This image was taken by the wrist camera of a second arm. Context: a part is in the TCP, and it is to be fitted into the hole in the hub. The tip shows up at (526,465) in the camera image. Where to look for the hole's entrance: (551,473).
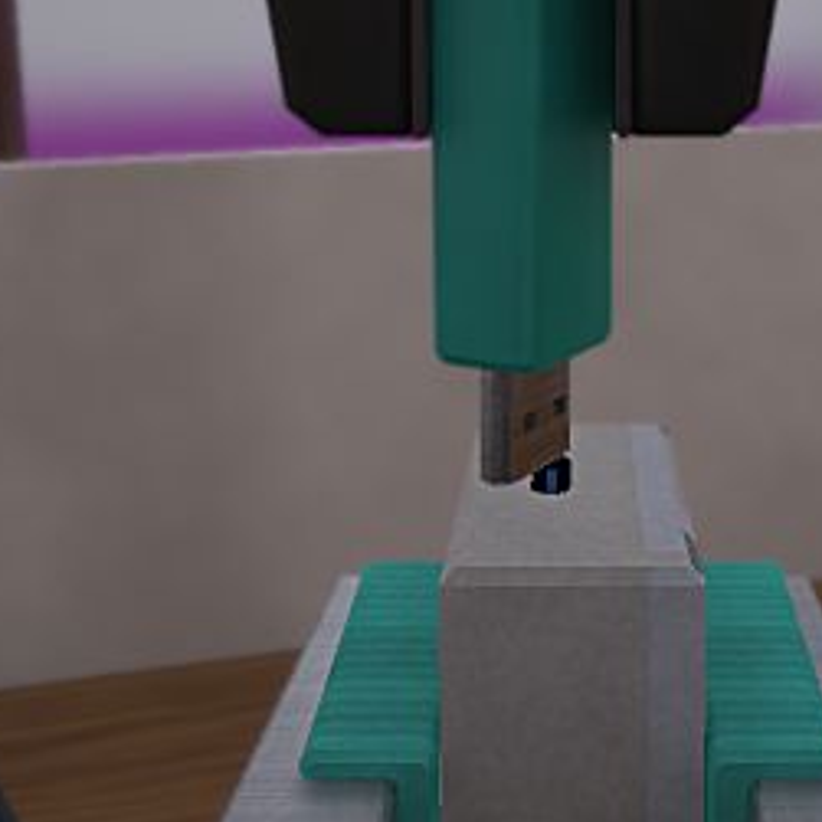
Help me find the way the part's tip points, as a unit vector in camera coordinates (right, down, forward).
[0.00, 1.00, 0.09]
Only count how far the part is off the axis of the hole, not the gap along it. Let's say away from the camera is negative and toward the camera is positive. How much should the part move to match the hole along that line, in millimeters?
-16.9 mm
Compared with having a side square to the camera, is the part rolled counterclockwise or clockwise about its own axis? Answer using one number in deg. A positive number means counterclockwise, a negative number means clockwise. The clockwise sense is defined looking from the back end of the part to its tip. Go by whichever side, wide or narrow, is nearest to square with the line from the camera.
-30
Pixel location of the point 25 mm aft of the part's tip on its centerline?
(525,41)
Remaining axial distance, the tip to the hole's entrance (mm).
6.3 mm
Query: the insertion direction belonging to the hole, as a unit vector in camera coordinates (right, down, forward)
[0.00, 1.00, 0.09]
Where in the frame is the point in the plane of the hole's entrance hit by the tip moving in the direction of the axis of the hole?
(526,568)
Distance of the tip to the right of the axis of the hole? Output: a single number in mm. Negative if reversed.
-1.6
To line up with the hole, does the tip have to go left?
No
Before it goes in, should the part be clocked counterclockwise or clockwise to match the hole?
counterclockwise
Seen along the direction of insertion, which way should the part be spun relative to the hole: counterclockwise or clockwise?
It should be spun counterclockwise.
